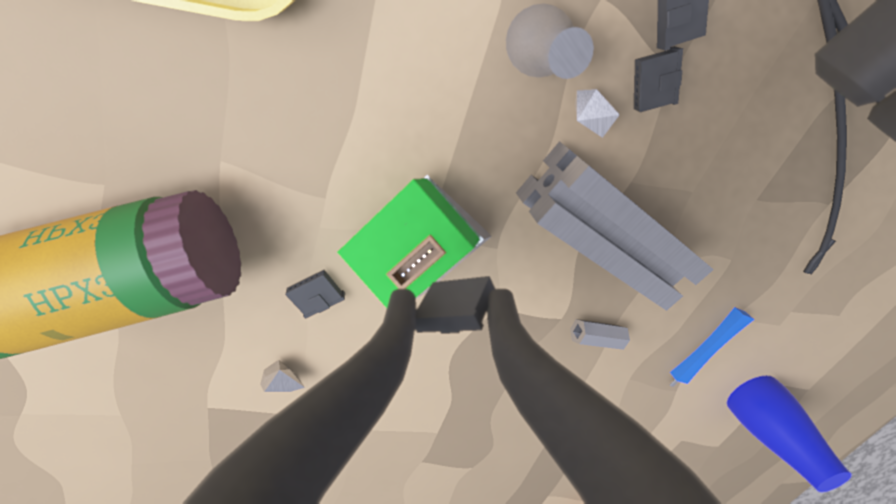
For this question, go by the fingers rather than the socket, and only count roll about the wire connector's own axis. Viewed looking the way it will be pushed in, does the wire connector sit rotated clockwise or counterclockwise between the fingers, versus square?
counterclockwise

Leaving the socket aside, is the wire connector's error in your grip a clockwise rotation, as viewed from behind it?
No

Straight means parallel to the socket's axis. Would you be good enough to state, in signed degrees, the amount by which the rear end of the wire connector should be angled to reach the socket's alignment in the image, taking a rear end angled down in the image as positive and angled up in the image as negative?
-27°

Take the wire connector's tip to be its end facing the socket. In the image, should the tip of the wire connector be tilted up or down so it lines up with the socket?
down

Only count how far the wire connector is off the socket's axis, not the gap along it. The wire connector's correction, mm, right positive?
-24.5 mm

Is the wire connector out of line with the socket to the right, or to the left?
right

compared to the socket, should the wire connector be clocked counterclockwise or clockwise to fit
counterclockwise

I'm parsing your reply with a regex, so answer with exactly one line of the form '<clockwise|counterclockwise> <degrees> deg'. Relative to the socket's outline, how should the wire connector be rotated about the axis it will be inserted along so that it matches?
counterclockwise 25 deg

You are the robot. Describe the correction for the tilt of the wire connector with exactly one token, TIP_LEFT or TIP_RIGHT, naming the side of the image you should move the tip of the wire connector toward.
TIP_LEFT
